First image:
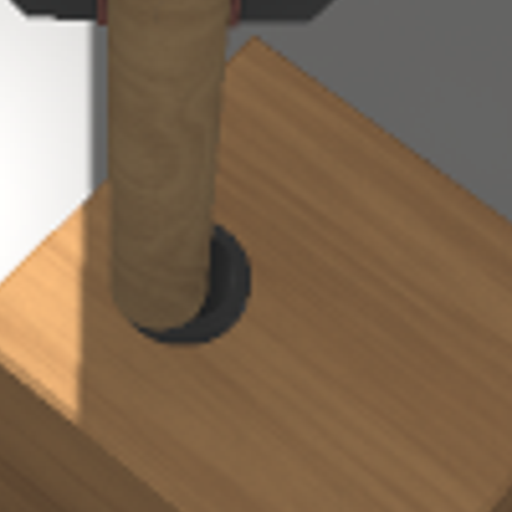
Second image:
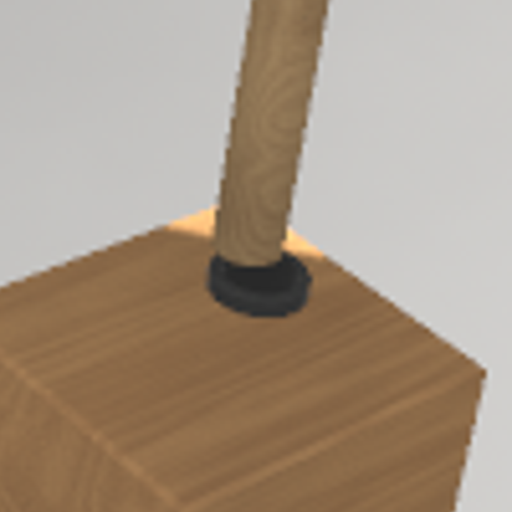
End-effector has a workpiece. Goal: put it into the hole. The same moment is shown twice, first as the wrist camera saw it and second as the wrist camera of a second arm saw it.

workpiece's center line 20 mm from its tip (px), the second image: x=269, y=121
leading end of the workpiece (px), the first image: x=158, y=285
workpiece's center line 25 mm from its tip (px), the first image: x=162, y=166
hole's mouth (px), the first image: x=183, y=273
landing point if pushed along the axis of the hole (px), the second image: x=245, y=257
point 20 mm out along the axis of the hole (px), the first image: x=189, y=180
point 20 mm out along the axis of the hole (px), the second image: x=282, y=146
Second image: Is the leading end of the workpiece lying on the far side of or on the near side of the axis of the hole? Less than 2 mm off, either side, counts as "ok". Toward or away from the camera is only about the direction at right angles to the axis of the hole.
far side
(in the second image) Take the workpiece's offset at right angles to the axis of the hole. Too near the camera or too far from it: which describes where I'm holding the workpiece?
Too far from it.
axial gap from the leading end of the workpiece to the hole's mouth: 2.0 mm
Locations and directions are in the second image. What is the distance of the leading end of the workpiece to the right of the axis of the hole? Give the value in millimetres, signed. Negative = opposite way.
-2.4
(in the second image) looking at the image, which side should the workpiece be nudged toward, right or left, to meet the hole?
right
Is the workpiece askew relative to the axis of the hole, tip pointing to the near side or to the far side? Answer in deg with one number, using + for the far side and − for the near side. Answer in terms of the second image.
0
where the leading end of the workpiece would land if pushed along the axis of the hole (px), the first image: x=158, y=294
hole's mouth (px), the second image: x=260, y=270
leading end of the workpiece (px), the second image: x=247, y=245
